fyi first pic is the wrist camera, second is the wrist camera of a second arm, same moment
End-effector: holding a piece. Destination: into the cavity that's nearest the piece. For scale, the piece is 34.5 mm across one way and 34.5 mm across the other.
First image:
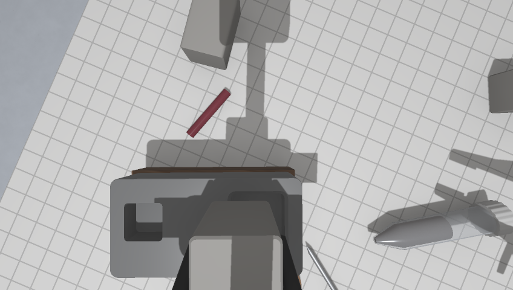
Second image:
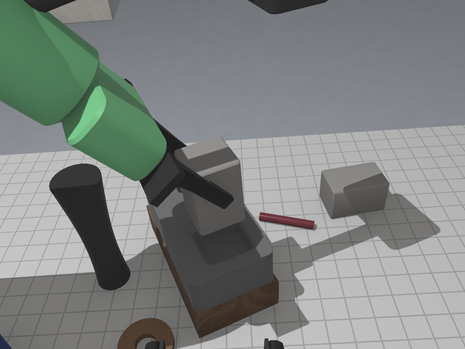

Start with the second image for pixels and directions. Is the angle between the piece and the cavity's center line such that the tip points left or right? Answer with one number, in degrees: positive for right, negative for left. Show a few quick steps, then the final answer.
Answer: Tip at (214, 213)
50 mm back along its center line: (206, 159)
If it were straight, that would be at (207, 158)
The difference has a component of 1.0 px left
At about 1.54 px/mm, that's 1.0 / 1.54 = 0.6 mm
Its rear end leans asin(0.6 / 50) = 1° that way, so its tip points right
Answer: 1
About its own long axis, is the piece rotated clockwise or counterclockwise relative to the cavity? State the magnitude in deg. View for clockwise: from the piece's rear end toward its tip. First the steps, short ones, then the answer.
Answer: Across its tip, its midline runs from (193, 221) to (235, 205)
Matched to the cavity, that would run from (193, 221) to (235, 205)
So it's rolled about 0°
Answer: 0°
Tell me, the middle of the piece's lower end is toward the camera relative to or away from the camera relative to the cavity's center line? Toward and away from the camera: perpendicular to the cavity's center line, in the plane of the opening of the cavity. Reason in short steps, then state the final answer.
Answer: The second image: tip at (214, 213), cavity at (222, 238)
The first image: tip at (240, 230), cavity at (258, 221)
Let g be the gap along the axis, d the offset away from the second image's camera, and s the offset to the right in the second image
s ≈ -3.2 mm
In the second image it looks 18.6 mm out along the axis: 0.67 g + 0.74 d + 0.01 s = 18.6
In the first image it looks -10.9 mm across the axis (right is positive): -0.91 d + 0.42 s = -10.9
Solving: g = 16.2 mm, d = 10.5 mm
Answer: away
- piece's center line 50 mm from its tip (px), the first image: (236, 279)
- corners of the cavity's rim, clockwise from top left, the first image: (230, 194), (285, 194), (285, 248), (230, 248)
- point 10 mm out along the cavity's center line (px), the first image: (258, 226)
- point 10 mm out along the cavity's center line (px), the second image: (221, 229)
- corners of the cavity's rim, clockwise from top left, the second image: (191, 230), (234, 214), (254, 246), (209, 264)
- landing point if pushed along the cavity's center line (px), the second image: (216, 228)
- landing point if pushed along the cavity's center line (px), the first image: (241, 221)
